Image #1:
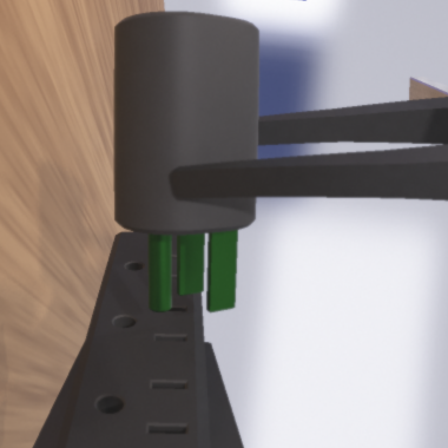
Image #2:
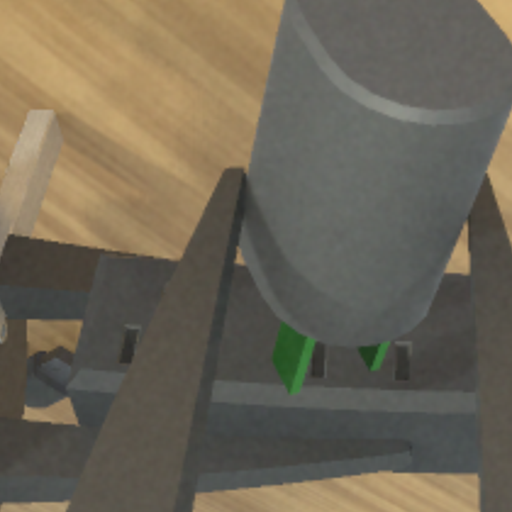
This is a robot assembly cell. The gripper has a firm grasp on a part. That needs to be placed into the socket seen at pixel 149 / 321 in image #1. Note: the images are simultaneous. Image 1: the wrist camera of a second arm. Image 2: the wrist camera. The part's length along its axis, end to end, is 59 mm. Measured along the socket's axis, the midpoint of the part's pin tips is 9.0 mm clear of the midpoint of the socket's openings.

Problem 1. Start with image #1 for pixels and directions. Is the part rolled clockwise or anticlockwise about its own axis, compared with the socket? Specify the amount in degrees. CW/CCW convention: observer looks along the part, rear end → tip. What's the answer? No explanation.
29.3 degrees anticlockwise

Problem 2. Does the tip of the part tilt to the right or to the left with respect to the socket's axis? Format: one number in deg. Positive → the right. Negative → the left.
+0.4

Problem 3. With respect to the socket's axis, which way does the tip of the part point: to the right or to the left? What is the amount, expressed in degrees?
0.4 degrees right

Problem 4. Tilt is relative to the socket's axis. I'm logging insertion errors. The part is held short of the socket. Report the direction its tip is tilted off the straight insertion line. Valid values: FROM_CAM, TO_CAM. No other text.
TO_CAM

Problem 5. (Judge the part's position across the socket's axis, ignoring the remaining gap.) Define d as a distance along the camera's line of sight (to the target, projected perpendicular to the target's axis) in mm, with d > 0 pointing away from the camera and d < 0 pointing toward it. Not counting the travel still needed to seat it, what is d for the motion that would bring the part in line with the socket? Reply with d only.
7.4

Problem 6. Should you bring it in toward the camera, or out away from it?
Out away from it
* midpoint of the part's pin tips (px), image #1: (184, 305)
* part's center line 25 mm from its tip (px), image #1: (185, 188)
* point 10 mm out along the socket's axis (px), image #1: (149, 284)
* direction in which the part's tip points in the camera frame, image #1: [-0.01, 0.97, 0.24]
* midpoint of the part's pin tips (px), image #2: (309, 338)
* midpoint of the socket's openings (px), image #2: (361, 332)
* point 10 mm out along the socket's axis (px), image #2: (362, 293)
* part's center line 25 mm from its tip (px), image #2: (344, 226)
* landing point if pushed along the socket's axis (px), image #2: (311, 372)
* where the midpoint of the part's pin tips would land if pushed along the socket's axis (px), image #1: (183, 339)
